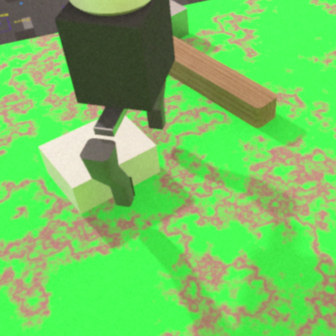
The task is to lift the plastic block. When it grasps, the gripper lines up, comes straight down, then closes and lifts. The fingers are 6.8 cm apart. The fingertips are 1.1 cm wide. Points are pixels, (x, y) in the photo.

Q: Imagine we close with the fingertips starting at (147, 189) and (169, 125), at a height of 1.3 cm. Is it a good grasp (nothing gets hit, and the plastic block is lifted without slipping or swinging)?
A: No
